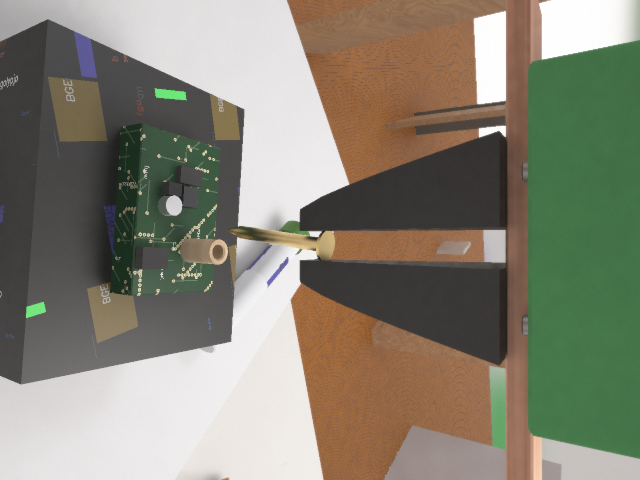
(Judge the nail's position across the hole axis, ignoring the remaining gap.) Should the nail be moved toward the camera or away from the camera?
toward the camera
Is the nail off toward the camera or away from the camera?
away from the camera
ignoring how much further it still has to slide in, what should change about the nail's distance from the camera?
make it closer
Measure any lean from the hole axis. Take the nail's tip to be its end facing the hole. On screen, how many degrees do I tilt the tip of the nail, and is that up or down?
6°, down
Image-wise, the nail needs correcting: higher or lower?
Lower
